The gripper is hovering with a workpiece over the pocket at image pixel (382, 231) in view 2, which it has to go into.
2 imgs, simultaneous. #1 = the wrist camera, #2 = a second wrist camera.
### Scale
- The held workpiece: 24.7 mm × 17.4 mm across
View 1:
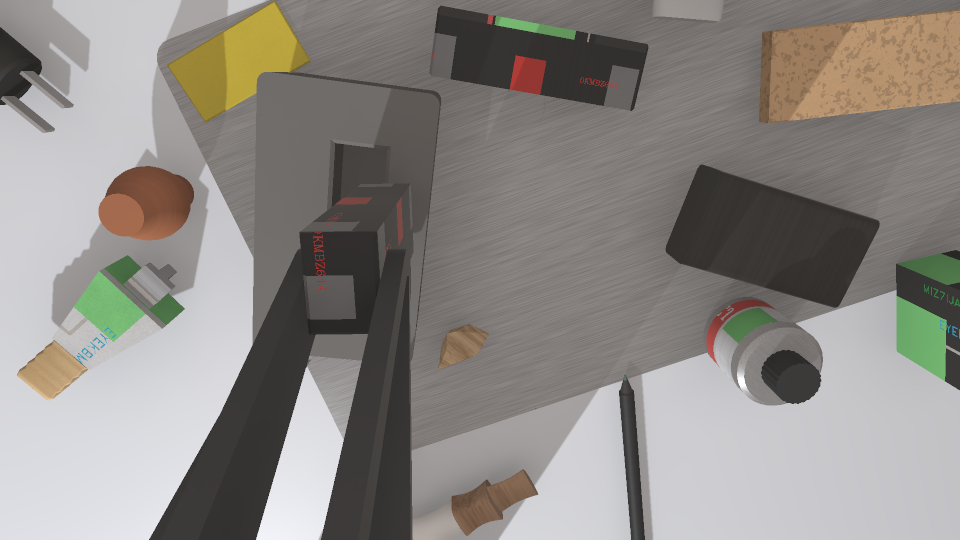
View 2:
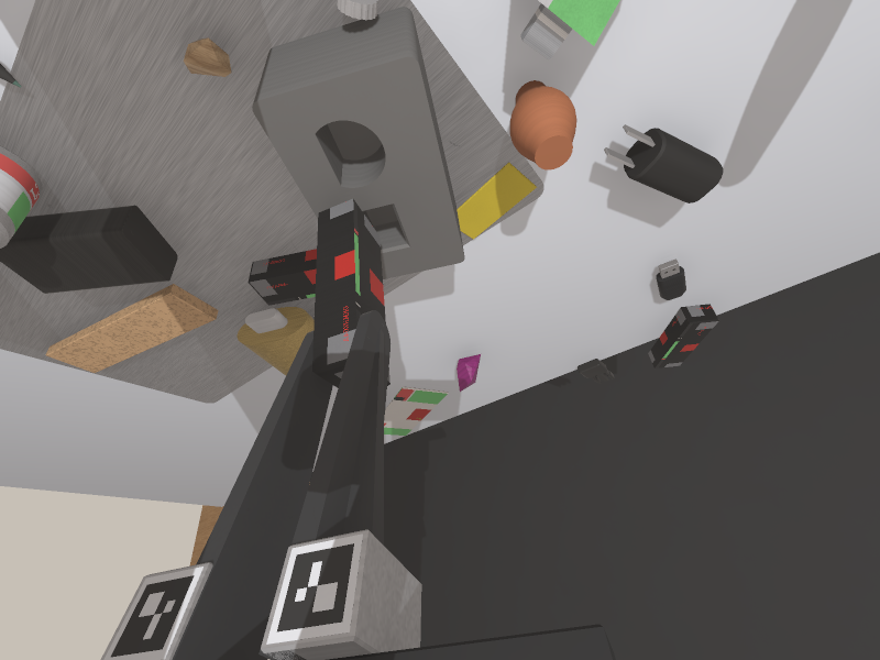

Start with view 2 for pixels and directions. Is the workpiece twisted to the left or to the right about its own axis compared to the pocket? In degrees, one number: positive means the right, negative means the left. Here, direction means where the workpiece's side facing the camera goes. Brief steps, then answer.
Across its leading end, its midline runs from (335, 229) to (365, 217)
Matched to the pocket, that would run from (334, 227) to (366, 219)
So it's rolled about 8° to the left
So: -8
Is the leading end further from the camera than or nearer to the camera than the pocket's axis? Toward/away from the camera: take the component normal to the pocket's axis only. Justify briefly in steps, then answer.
View 2: leading end at (350, 223), pocket at (382, 231)
View 1: leading end at (388, 217), pocket at (358, 182)
Let g be the gap along the axis, d the offset away from view 2's camera, and s the offset to the right in view 2
s ≈ -14.8 mm
In view 2 it looks -3.2 mm out along the axis: 0.68 g + 0.74 d + 0.04 s = -3.2
In view 1 it looks 2.6 mm out along the axis: 0.22 g - 0.95 d + 0.23 s = 2.6
Solving: g = 2.4 mm, d = -5.8 mm
So: nearer
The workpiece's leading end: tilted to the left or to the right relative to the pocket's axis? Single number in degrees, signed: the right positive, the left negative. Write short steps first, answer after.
Leading end at (350, 223)
50 mm back along its center line: (352, 311)
If it were straight, that would be at (346, 310)
The difference has a component of 5.8 px to the right
At about 2.58 px/mm, that's 5.8 / 2.58 = 2.2 mm
Its rear end leans asin(2.2 / 50) = 3° that way, so its leading end points to the left
So: -3
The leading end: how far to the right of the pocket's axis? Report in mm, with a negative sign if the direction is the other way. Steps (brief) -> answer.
Leading end at (350, 223), pocket at (382, 231)
Gap along the axis ≈ 2.4 mm
Pushed straight in, it lands at (350, 219)
Its miss has a component of 31.8 px to the left
Scale that way ≈ 2.15 px/mm
Offset = 31.8 / 2.15 = 14.8 mm
So: -14.8
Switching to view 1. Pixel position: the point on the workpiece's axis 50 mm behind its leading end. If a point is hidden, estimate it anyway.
(364, 252)
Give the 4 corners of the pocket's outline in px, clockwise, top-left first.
(334, 143), (386, 150), (381, 220), (330, 214)
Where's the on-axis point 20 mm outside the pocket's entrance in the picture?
(349, 193)
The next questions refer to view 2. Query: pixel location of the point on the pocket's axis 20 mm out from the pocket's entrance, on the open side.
(382, 261)
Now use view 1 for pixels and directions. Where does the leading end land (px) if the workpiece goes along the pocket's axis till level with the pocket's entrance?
(388, 216)
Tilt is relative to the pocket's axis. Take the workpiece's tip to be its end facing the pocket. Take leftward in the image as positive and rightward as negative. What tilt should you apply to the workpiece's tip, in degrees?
2°
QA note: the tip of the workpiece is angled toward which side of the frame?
Right
